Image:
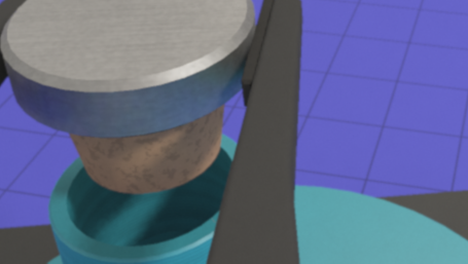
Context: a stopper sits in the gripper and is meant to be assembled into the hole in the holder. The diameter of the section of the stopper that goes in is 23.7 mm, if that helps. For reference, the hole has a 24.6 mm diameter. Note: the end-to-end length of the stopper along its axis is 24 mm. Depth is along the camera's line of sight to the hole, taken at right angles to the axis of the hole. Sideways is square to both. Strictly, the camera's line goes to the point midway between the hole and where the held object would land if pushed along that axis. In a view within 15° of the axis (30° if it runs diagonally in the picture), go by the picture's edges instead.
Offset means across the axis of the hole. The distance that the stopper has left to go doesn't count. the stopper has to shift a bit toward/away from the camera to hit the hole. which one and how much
toward, 4 mm

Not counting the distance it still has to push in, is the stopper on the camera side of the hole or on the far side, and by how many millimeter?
On the far side, 4 mm.

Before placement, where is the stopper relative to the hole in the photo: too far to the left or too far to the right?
It's too far to the right.
